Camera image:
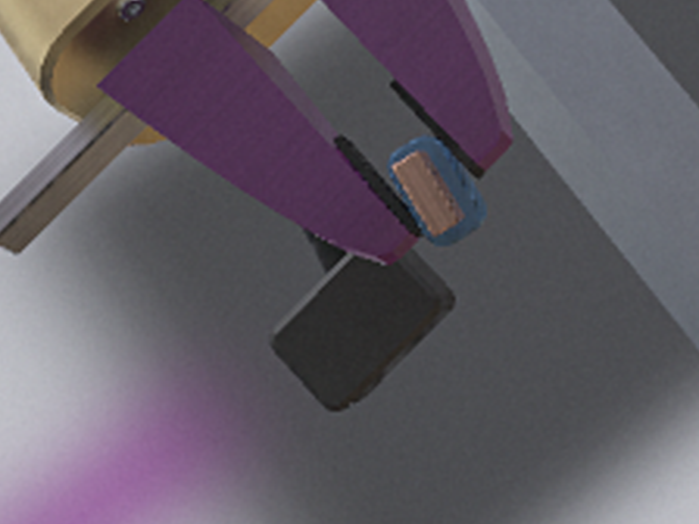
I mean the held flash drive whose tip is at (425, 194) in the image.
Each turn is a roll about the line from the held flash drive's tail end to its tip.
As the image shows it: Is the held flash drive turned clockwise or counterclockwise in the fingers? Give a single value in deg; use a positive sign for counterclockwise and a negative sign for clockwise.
-13
